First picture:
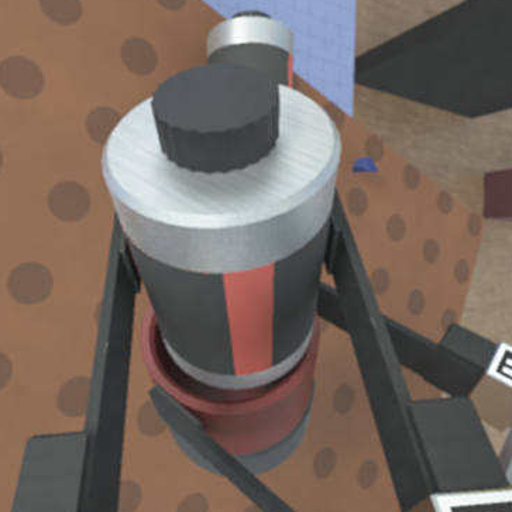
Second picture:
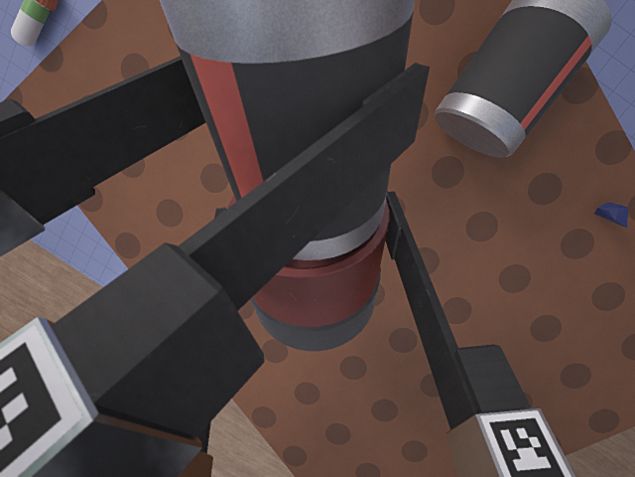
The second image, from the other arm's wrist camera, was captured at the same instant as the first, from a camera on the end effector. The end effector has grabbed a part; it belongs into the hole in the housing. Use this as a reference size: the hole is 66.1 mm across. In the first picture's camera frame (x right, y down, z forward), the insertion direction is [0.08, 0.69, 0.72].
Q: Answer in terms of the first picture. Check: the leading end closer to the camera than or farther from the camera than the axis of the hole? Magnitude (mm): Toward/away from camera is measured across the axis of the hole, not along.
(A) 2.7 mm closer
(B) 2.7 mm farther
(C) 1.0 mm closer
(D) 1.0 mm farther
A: D
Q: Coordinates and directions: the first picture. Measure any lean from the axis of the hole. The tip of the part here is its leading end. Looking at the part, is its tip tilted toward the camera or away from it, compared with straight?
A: away
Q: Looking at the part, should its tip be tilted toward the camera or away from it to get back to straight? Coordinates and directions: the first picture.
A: toward
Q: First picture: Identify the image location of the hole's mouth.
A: (228, 324)
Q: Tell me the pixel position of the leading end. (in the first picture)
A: (237, 318)
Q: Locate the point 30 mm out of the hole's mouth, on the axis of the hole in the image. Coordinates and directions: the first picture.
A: (223, 282)
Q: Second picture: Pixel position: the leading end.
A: (313, 205)
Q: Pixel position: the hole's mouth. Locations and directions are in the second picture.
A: (306, 207)
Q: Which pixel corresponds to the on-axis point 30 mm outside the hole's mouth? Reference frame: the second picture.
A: (301, 153)
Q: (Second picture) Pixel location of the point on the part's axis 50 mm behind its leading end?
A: (301, 100)
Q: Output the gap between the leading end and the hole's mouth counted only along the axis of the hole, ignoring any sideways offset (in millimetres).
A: 3.0 mm
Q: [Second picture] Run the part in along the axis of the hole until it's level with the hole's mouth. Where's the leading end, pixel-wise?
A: (313, 209)
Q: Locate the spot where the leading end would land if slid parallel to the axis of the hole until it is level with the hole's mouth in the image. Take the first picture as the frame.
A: (237, 321)
